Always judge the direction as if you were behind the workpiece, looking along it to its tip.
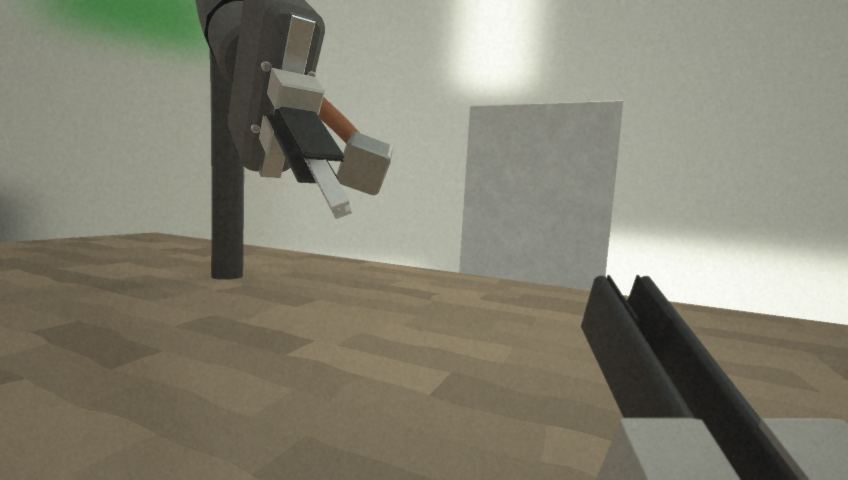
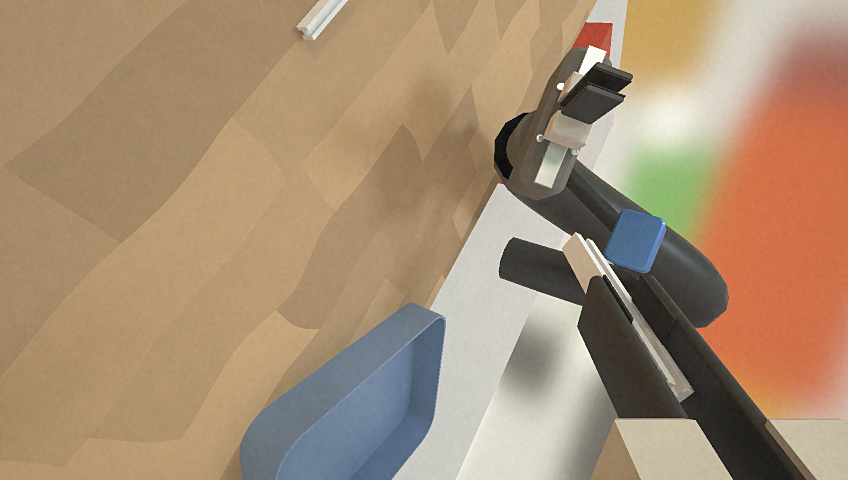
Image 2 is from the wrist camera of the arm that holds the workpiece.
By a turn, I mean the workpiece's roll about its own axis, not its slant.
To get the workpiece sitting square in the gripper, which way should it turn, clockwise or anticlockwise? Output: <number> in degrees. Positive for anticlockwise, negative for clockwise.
27
